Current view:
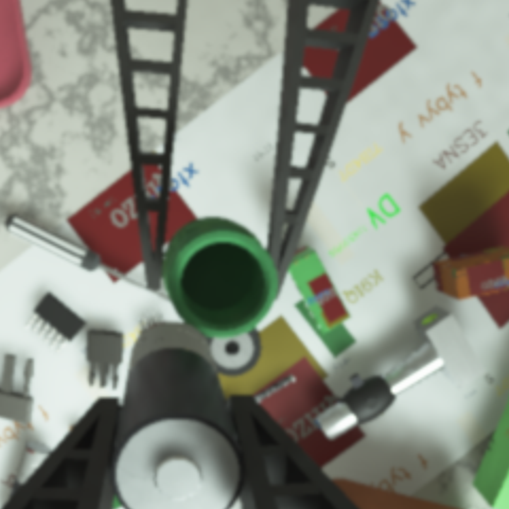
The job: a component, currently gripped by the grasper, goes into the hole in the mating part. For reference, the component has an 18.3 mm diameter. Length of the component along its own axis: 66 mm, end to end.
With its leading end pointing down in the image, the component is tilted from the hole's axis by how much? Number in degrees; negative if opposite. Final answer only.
-1

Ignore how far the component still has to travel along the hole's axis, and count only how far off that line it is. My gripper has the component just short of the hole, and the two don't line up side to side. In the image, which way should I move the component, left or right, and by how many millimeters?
Right, 11.5 mm

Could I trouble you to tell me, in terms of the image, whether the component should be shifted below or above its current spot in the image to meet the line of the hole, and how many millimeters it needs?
Above, 17.0 mm

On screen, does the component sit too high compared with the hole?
No

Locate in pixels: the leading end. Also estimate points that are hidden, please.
(171, 360)

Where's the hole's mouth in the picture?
(223, 284)

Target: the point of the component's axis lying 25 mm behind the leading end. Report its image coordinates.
(172, 392)

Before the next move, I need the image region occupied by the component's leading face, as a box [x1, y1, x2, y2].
[129, 320, 212, 399]

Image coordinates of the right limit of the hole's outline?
(265, 283)

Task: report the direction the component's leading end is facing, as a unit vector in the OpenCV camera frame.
[-0.02, 0.01, 1.00]

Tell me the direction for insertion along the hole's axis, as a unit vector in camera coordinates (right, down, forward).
[-0.01, 0.03, 1.00]

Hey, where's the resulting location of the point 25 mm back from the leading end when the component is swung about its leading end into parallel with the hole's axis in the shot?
(171, 391)

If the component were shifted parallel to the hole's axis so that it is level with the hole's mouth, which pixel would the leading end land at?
(171, 359)
